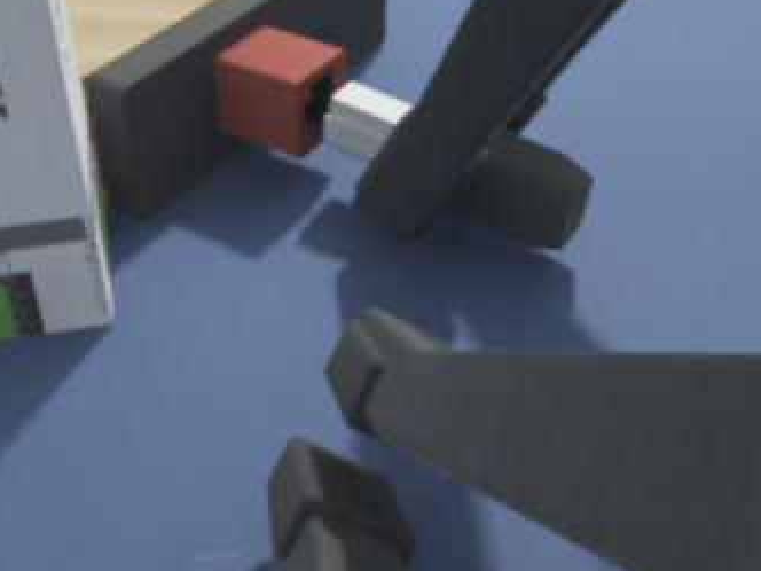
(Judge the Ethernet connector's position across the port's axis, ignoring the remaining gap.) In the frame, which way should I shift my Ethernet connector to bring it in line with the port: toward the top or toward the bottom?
top
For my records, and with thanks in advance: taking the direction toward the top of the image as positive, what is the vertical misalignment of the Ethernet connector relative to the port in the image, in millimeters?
-1 mm
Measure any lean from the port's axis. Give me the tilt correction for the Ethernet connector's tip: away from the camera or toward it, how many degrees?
Away from the camera, 3°
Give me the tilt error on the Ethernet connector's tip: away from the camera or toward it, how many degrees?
Toward the camera, 3°
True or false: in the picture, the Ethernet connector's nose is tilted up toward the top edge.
True
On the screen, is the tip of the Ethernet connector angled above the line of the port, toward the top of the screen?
Yes
